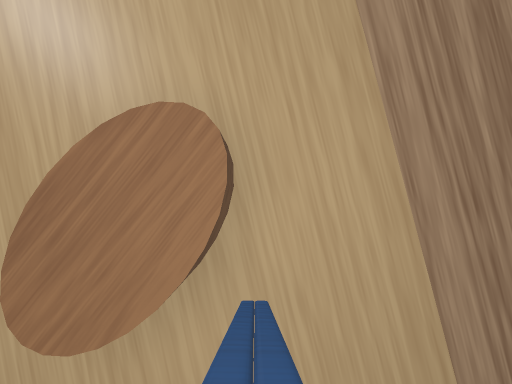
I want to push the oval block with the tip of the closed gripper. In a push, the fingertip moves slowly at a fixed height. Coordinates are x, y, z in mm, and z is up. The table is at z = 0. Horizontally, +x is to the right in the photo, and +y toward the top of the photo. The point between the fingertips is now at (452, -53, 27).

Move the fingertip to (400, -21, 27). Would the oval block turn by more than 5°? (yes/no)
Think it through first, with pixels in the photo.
The push goes from (254, 308) to (158, 247).
In the photo, it goes mostly left.
The center of mass is at (133, 223). Projected to the push's height, it's at (125, 224).
The push's line passes through the center of mass.
Pushing left, through the center of mass, slides it with almost no turn.
Answer: no

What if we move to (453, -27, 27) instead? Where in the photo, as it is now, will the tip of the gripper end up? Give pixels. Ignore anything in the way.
(257, 259)
